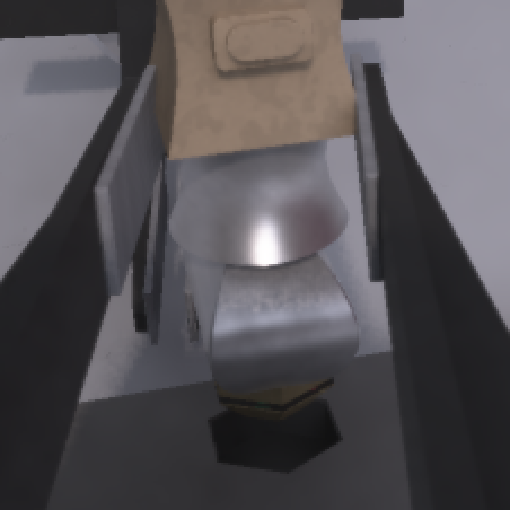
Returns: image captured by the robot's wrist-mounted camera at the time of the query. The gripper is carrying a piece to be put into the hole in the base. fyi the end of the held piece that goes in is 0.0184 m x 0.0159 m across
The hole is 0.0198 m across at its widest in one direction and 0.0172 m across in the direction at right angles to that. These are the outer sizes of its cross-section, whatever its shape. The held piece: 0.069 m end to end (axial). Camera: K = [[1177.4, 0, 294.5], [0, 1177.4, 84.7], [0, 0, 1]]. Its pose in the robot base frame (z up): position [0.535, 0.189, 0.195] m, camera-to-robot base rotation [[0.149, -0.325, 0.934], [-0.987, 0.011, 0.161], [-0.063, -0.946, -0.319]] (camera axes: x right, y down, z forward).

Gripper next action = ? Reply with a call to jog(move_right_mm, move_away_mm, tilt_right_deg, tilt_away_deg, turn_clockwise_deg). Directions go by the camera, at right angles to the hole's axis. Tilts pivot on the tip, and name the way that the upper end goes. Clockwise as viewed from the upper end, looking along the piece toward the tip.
jog(-0.2, 0.4, 0, 0, 0)
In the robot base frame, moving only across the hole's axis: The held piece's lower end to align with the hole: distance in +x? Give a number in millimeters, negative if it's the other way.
0.3
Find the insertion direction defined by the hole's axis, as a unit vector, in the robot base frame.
[0.00, 0.00, -1.00]
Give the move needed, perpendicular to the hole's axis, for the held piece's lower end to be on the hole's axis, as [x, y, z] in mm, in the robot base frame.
[0.3, 0.3, 0.0]
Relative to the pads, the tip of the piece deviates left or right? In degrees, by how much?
0°
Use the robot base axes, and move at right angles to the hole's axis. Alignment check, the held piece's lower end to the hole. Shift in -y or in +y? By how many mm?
+y, 0.3 mm
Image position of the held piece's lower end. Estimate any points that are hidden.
(273, 401)
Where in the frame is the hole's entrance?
(274, 429)
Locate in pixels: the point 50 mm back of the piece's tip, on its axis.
(246, 66)
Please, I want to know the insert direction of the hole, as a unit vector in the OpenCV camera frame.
[0.06, 0.95, 0.32]
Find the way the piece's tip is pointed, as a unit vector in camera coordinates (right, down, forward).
[0.06, 0.95, 0.32]
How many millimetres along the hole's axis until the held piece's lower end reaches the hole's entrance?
4.9 mm
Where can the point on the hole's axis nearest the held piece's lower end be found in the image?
(271, 400)
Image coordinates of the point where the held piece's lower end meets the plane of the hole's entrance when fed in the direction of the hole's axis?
(275, 431)
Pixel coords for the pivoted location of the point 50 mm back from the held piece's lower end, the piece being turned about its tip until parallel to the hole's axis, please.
(246, 66)
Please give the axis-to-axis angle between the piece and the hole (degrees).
0°
